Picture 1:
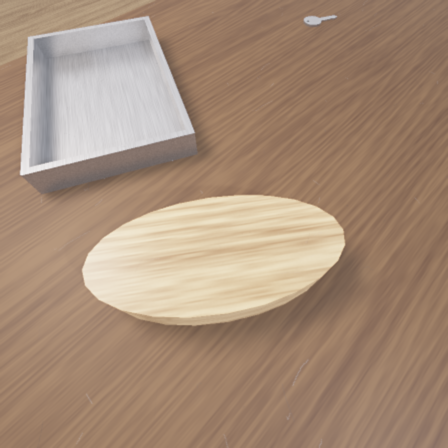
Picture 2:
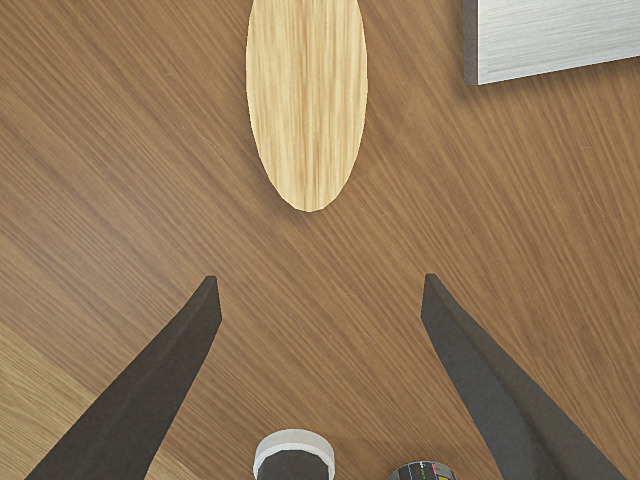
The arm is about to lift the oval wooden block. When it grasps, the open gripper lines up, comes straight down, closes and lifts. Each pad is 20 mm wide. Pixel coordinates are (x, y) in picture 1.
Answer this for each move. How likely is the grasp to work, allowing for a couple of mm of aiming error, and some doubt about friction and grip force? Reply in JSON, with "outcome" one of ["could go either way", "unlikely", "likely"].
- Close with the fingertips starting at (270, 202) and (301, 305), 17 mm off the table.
{"outcome": "likely"}
